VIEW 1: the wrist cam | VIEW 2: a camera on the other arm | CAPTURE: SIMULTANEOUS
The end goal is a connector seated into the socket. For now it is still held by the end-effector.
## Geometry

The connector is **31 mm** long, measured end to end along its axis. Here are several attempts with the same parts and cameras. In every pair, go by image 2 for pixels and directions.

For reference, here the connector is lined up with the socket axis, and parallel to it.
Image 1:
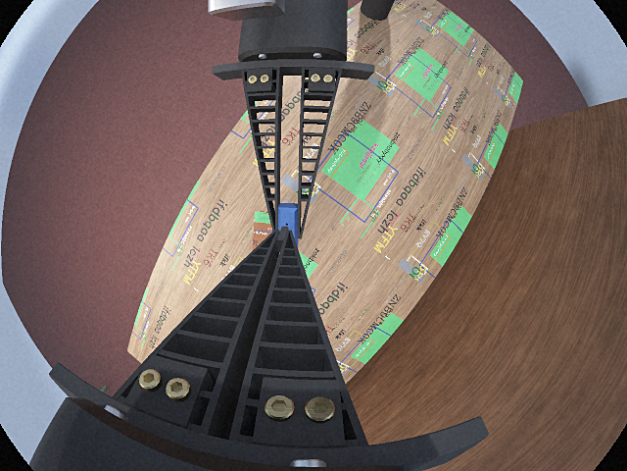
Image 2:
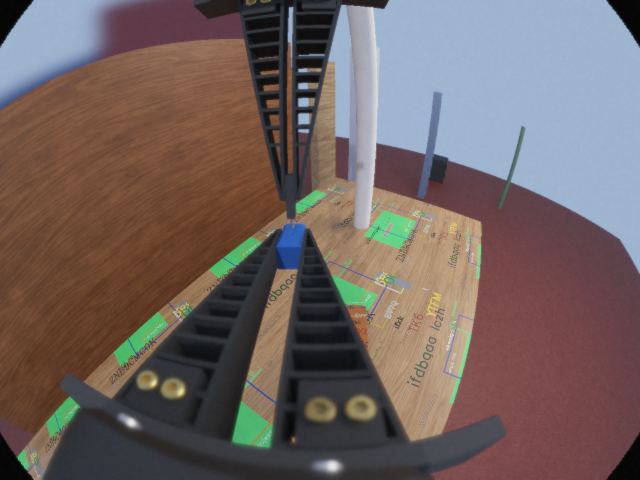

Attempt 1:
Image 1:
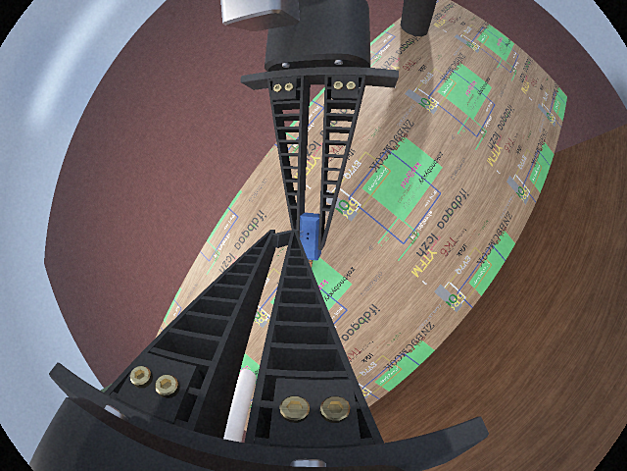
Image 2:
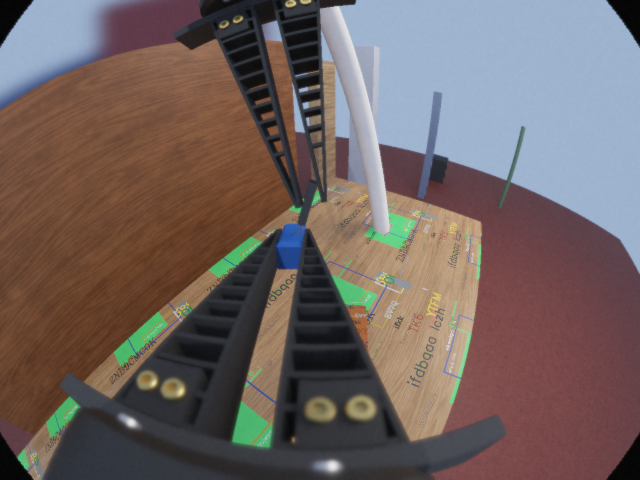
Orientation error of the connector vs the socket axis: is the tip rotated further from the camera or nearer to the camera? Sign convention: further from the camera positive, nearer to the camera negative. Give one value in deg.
8.0

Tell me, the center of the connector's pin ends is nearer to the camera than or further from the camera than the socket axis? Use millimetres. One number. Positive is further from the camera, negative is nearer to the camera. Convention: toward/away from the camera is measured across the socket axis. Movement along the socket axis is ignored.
-1.9

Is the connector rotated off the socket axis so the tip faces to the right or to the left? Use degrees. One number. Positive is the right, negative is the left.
-15.8

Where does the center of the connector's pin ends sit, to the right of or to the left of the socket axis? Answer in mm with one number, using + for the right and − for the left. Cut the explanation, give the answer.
3.5

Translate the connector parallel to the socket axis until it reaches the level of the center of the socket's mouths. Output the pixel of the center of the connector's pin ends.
[298, 234]

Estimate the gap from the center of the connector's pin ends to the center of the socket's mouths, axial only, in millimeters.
0.5

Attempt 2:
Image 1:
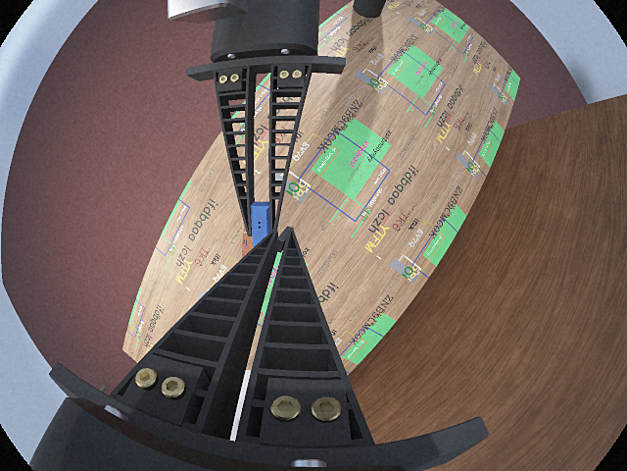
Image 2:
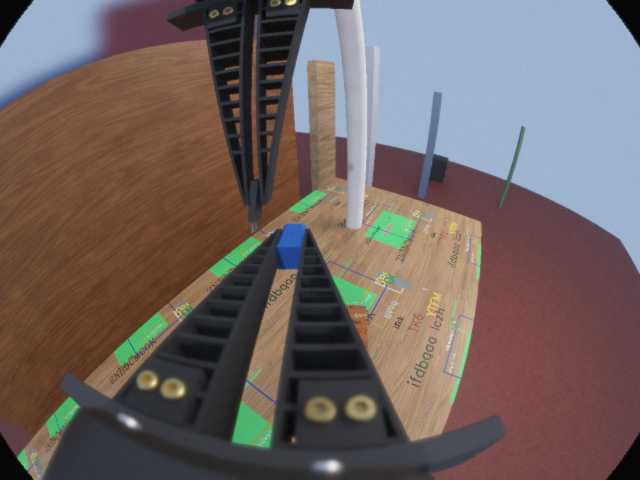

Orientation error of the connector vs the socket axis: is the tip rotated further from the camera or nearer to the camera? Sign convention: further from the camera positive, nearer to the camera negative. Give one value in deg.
2.3

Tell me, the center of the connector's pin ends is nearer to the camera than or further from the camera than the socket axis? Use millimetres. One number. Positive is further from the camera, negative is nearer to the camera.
6.7

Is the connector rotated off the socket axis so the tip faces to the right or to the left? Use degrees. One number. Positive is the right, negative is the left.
-9.0

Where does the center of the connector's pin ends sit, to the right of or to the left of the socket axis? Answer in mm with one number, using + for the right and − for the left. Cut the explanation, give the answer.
-22.6

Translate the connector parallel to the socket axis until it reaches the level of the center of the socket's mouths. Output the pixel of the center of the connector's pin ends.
[254, 232]

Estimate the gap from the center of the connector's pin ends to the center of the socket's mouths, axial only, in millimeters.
0.3
